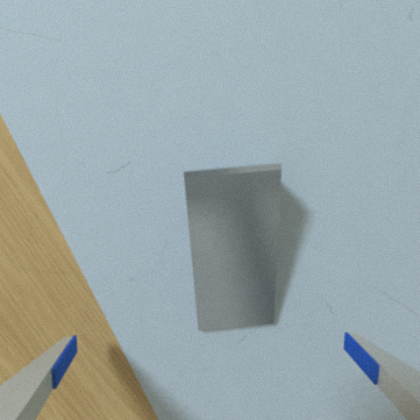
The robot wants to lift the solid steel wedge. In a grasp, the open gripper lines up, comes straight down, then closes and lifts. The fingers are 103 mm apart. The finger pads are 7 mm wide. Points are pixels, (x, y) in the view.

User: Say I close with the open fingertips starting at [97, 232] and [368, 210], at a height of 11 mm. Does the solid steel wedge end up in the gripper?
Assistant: Yes.
